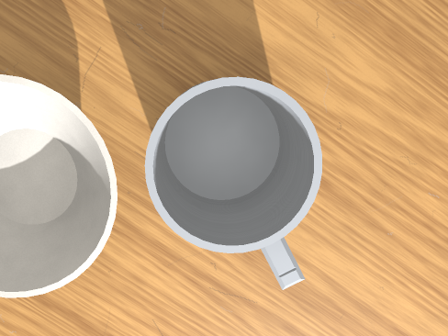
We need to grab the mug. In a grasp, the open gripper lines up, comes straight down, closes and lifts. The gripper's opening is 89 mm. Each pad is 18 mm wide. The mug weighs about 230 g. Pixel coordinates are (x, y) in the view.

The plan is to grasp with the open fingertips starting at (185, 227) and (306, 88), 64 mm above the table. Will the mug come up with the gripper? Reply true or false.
true
